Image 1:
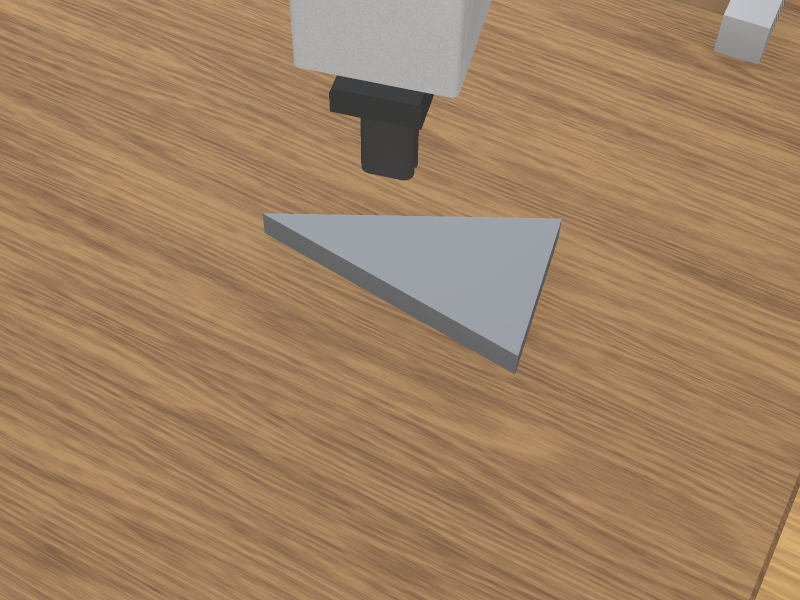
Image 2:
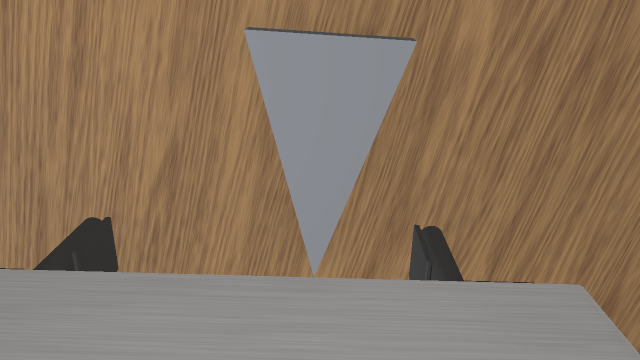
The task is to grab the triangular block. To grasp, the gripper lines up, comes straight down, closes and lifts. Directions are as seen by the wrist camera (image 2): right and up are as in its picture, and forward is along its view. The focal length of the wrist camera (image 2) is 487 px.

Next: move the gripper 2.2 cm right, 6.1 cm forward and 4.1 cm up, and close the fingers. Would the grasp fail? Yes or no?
Yes

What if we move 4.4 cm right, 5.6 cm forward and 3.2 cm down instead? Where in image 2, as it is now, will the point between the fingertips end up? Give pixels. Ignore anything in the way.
[385, 305]

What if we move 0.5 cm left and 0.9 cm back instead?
[239, 251]

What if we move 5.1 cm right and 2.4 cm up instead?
[434, 165]

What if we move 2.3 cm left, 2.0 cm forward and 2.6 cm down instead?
[201, 314]
